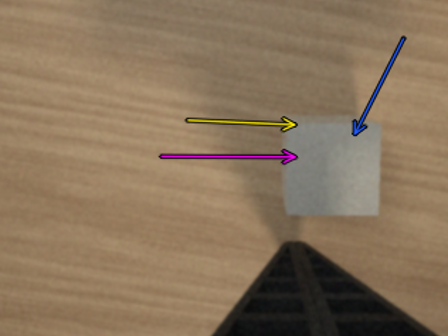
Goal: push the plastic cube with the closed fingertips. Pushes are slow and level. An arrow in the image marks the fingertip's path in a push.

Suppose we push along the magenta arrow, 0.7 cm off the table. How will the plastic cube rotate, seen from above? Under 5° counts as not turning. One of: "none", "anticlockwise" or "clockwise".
none
